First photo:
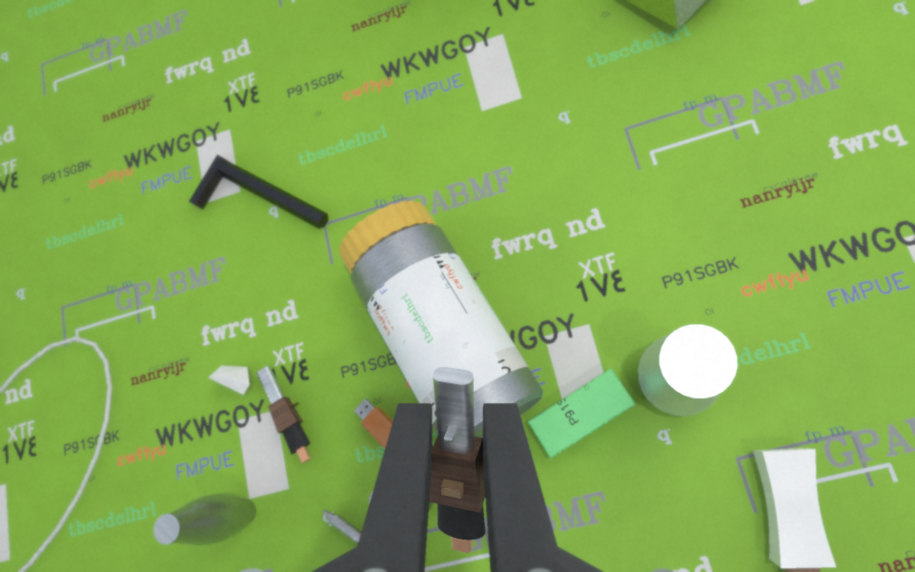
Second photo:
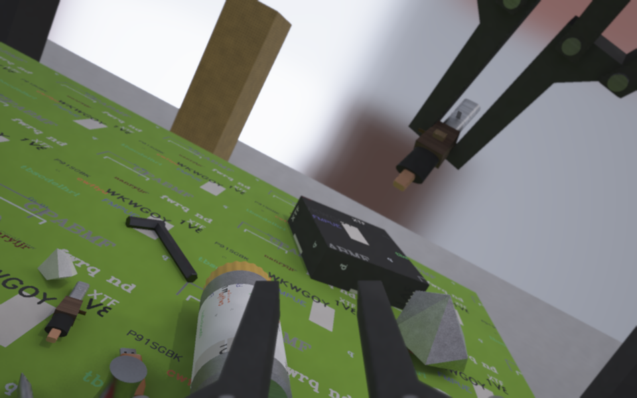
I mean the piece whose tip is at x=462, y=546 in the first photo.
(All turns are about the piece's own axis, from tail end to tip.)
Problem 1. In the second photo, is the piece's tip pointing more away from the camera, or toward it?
toward
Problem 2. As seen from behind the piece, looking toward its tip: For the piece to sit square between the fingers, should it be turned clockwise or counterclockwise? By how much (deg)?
counterclockwise, 15°
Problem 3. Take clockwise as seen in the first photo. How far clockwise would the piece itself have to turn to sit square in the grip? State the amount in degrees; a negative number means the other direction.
-15
